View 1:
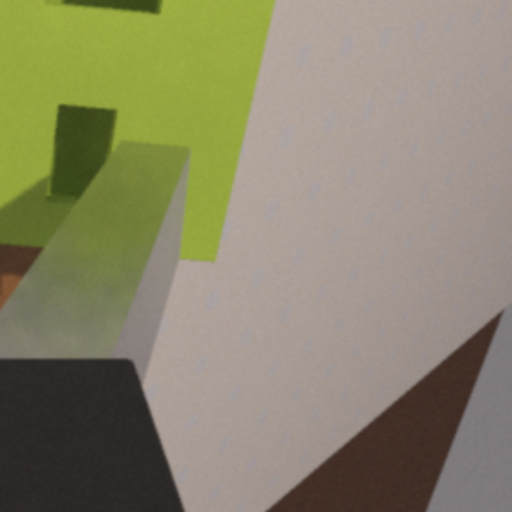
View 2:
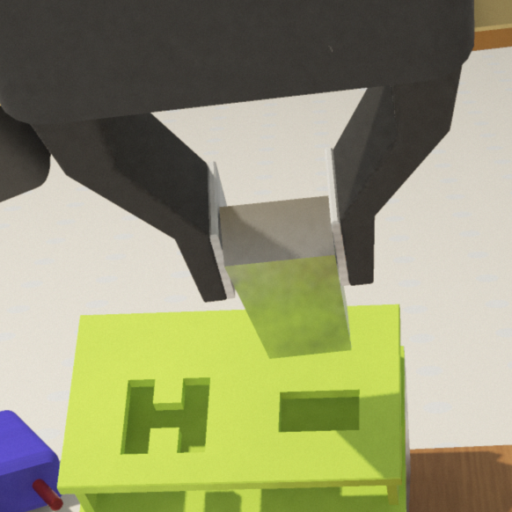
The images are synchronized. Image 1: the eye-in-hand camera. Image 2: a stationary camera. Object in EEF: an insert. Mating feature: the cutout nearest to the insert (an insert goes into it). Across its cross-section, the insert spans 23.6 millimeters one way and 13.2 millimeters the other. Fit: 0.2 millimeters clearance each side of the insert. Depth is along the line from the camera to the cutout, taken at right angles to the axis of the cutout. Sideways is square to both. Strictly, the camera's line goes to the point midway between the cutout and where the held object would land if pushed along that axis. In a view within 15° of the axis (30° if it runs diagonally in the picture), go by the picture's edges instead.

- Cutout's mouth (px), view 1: (81, 156)
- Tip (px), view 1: (150, 200)
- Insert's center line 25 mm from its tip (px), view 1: (126, 254)
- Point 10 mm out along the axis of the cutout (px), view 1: (85, 170)
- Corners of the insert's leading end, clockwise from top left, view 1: (121, 140), (191, 147), (179, 259), (113, 249)
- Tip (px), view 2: (308, 332)
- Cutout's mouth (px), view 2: (319, 410)
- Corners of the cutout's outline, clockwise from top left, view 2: (279, 391), (359, 389), (359, 430), (278, 432)
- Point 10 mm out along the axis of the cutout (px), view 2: (315, 394)
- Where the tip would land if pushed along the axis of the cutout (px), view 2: (318, 378)
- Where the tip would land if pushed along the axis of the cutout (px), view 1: (127, 158)
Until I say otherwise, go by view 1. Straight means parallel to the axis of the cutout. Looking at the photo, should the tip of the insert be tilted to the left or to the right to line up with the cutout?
To the left.
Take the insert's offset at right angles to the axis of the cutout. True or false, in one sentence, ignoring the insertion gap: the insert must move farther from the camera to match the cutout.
False, it must not move farther from the camera.
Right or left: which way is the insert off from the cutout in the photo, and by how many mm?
Right, 9.7 mm
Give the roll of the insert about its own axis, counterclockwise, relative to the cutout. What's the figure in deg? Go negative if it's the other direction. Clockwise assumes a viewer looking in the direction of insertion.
5
